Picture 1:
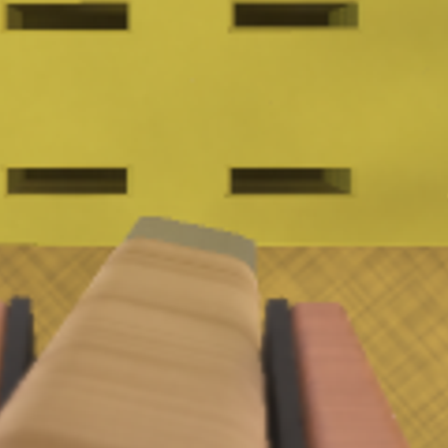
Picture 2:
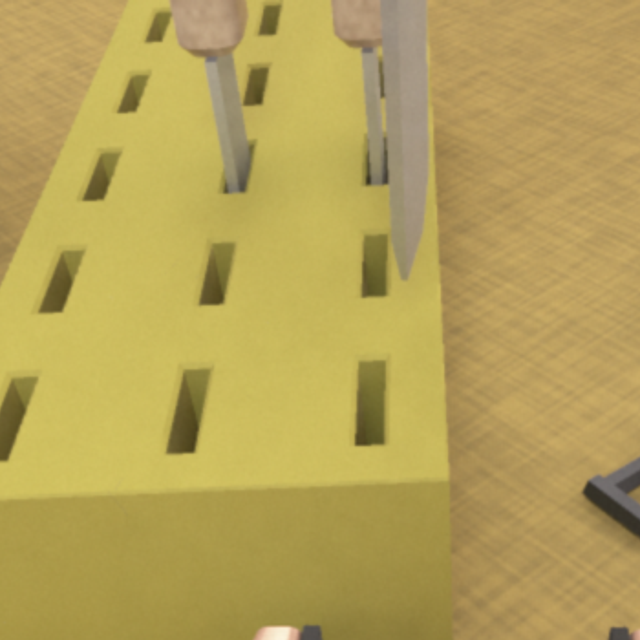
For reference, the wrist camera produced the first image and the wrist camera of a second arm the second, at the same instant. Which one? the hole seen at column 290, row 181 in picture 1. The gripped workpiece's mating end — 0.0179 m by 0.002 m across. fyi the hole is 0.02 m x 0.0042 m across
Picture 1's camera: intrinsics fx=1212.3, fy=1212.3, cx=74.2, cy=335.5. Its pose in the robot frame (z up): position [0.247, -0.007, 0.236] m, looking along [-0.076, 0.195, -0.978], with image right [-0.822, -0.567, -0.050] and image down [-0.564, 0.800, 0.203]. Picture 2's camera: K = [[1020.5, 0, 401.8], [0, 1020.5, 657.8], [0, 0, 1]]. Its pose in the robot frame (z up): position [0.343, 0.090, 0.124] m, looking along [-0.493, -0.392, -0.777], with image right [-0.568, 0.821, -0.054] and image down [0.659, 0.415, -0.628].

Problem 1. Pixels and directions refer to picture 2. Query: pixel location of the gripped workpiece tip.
(412, 254)
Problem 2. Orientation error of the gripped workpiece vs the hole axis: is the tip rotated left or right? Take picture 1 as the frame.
right
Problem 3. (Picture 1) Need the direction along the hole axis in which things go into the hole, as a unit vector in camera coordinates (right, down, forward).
[0.05, -0.20, 0.98]
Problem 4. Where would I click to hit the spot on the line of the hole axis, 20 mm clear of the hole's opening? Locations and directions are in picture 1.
(307, 192)
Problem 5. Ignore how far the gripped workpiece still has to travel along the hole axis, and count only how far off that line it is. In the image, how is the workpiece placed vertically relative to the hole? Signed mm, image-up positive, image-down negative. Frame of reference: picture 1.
-6.7 mm
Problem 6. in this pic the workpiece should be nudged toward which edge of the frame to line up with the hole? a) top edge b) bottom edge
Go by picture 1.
a
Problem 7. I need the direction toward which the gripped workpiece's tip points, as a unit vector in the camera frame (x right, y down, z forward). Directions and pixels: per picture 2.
[0.03, 0.56, 0.83]
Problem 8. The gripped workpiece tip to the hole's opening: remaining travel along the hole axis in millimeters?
9.7 mm
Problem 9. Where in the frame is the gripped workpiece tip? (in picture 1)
(197, 228)
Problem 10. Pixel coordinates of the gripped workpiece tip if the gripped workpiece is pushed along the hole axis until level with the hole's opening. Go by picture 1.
(194, 221)
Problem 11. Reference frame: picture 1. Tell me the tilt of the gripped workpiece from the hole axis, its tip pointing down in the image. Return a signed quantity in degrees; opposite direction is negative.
-1
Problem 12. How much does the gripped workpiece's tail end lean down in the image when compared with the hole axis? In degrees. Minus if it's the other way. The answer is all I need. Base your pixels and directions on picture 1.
+1
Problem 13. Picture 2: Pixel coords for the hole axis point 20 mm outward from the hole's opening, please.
(364, 139)
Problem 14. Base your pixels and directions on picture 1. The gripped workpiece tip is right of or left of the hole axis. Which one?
left
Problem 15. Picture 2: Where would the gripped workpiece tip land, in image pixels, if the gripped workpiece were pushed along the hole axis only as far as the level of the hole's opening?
(415, 312)
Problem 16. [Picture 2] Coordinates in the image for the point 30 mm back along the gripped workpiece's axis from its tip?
(406, 43)
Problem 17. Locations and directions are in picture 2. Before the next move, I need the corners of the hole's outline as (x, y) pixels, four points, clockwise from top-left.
(363, 231), (387, 230), (386, 294), (360, 295)
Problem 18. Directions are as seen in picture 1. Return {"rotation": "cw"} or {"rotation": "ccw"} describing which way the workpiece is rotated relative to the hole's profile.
{"rotation": "cw"}
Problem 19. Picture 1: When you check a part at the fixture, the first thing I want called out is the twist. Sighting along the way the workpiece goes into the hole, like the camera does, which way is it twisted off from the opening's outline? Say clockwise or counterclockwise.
clockwise
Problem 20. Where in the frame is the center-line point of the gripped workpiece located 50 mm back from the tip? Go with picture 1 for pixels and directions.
(181, 285)
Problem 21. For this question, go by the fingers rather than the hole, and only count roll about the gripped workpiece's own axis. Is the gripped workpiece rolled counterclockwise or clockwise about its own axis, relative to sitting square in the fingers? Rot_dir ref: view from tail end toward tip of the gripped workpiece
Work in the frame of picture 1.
clockwise
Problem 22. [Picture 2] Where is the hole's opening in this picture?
(374, 261)
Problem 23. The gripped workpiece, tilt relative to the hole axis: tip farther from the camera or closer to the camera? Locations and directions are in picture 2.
farther
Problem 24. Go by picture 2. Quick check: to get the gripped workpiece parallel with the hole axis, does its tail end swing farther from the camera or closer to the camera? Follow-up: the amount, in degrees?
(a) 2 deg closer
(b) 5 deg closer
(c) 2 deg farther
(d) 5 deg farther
d
